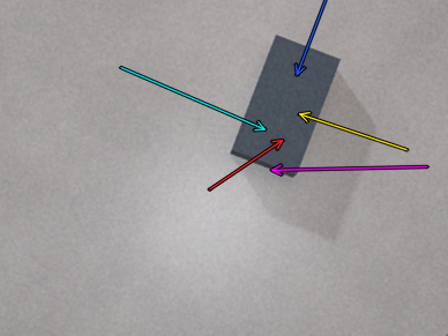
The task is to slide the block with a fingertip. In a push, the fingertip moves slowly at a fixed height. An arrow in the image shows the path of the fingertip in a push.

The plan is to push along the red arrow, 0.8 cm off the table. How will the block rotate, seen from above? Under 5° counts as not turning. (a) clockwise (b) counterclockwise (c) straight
b
